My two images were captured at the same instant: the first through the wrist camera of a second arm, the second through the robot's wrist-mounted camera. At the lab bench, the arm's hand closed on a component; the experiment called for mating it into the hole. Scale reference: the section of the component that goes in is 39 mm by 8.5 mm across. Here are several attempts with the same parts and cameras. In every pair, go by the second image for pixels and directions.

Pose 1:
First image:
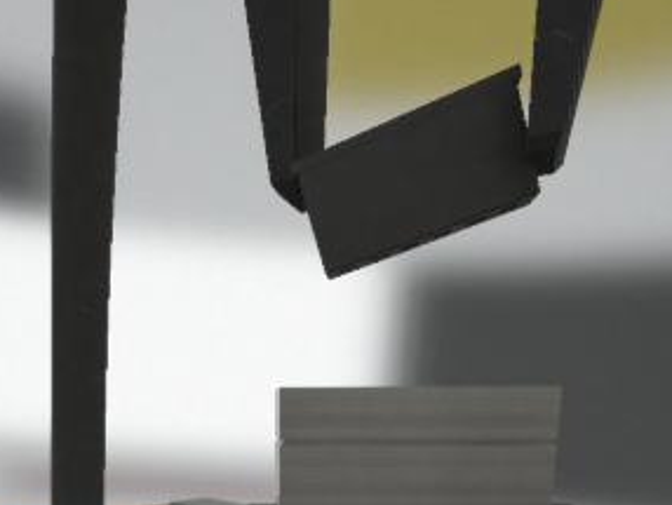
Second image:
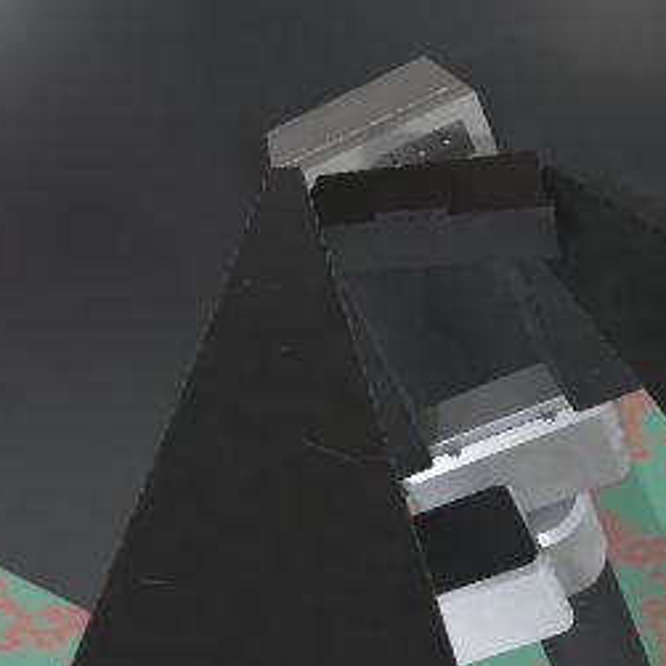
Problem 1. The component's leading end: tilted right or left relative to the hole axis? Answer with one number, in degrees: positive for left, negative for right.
-16.0
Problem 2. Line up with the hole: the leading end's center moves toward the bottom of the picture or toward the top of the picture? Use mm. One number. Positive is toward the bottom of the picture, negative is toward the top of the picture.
+8
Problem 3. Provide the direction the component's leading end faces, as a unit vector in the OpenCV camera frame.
[0.28, -0.47, 0.84]

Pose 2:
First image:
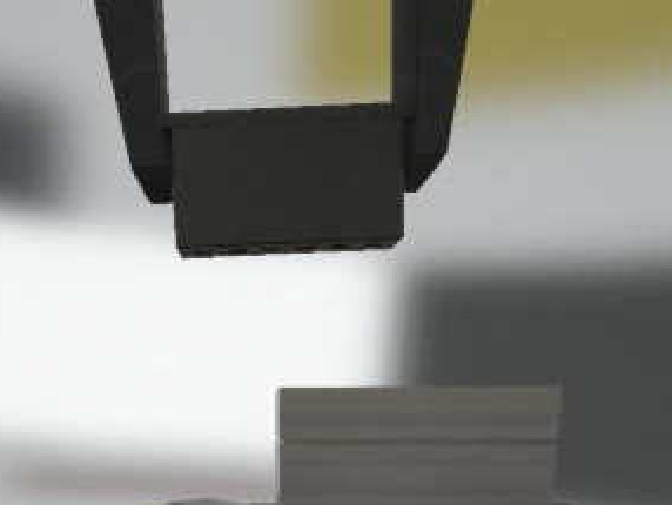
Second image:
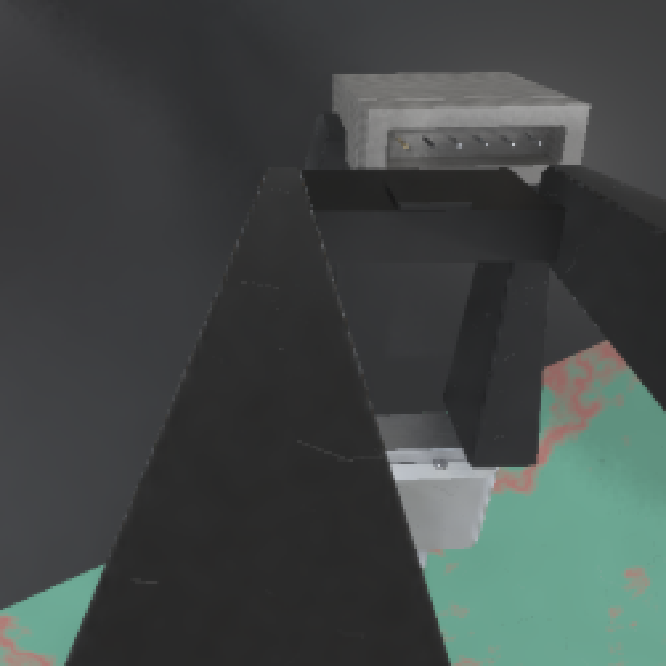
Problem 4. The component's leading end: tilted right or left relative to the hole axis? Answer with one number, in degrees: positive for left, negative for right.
-2.5
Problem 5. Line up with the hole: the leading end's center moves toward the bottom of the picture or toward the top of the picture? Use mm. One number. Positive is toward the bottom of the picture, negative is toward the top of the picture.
-1
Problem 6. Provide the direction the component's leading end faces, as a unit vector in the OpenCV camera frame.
[0.00, -0.36, 0.93]
